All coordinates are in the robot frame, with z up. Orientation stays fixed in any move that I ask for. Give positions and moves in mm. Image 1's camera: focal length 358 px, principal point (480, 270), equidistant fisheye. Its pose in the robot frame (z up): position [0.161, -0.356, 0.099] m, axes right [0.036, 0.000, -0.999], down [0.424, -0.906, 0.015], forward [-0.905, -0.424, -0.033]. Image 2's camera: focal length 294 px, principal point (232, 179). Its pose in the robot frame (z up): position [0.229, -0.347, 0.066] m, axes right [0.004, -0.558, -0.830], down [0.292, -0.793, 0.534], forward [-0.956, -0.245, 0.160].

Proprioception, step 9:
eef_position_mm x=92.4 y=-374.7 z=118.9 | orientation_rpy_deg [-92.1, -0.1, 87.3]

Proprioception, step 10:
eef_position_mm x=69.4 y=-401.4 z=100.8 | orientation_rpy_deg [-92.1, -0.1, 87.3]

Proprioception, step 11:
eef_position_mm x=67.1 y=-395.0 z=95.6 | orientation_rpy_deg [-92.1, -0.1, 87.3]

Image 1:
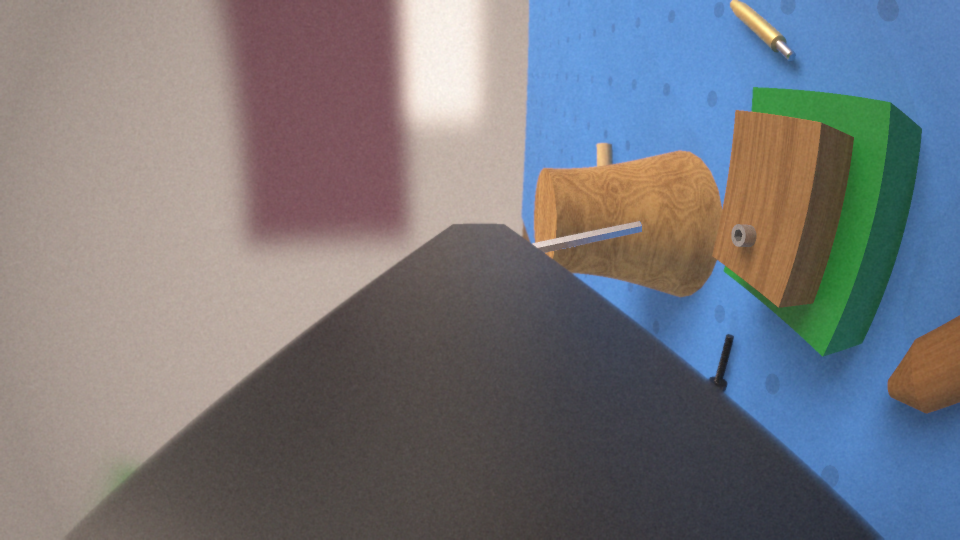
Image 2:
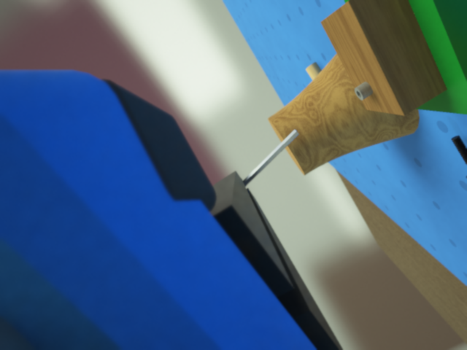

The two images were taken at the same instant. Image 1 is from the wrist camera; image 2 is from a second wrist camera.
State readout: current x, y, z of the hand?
x=67.1 y=-395.0 z=95.6
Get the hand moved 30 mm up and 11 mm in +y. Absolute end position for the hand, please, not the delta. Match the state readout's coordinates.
x=67.1 y=-384.0 z=125.6
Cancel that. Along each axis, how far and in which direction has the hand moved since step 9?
x=-25.3 y=-20.3 z=-23.3
